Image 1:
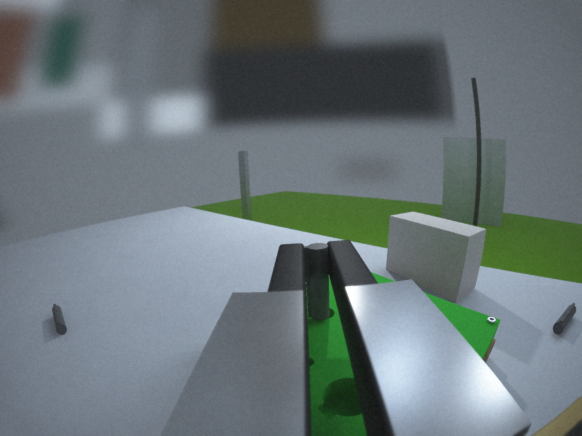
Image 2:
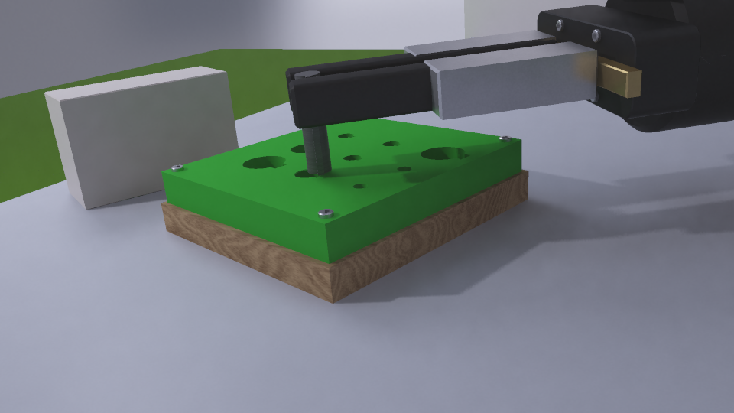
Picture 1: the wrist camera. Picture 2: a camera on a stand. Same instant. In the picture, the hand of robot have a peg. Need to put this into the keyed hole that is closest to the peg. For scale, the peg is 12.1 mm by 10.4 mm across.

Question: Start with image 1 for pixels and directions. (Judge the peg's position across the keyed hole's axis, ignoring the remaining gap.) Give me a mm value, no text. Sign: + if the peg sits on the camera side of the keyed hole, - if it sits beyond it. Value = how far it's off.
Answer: 5.0
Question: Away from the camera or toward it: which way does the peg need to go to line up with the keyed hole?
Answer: away
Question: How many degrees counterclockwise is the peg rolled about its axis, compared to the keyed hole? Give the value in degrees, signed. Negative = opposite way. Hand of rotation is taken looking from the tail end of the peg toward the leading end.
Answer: -35.9
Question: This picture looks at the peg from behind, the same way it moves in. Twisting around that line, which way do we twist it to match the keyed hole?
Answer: Counterclockwise.
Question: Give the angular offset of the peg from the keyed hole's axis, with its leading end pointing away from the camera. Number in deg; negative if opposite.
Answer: -1.1
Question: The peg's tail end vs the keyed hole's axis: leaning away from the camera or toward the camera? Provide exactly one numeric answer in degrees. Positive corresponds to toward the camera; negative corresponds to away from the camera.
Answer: -1.1
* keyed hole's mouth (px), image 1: (324, 312)
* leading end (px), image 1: (320, 315)
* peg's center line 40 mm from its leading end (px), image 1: (317, 249)
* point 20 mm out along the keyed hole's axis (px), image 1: (324, 283)
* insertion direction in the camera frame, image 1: [0.04, 0.97, 0.22]
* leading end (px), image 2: (319, 170)
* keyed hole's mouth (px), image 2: (308, 173)
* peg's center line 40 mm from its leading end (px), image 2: (307, 77)
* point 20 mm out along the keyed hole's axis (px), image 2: (303, 128)
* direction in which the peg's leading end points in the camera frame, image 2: [0.10, 0.91, 0.39]
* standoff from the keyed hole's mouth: 1.5 mm
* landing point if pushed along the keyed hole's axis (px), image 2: (320, 173)
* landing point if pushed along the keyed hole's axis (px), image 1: (320, 317)
